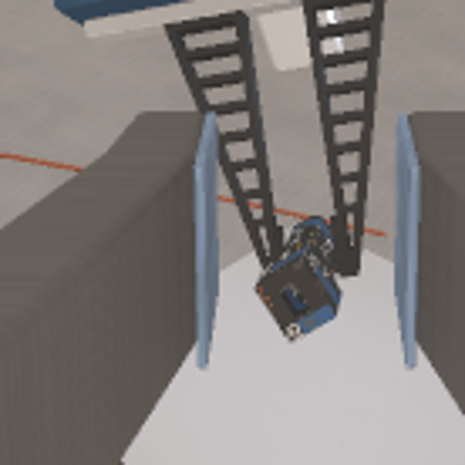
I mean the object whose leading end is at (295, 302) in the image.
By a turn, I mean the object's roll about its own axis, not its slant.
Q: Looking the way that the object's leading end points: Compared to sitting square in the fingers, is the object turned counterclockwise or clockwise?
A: Clockwise
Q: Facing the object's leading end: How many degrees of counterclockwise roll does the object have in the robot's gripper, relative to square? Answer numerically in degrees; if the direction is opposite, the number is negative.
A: +21.7
